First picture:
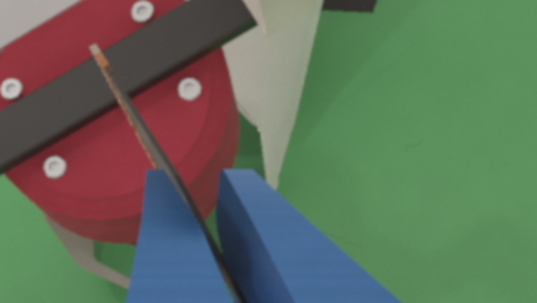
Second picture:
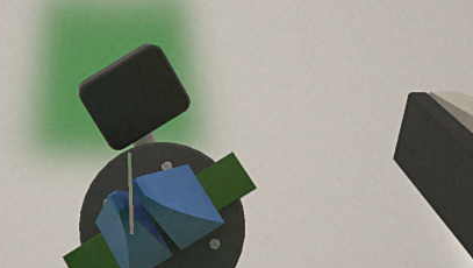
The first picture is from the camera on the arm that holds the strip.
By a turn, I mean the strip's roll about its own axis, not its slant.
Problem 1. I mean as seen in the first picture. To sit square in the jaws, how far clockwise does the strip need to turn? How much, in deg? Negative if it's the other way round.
29

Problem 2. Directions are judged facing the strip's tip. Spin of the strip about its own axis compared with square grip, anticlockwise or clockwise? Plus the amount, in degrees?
clockwise, 29°
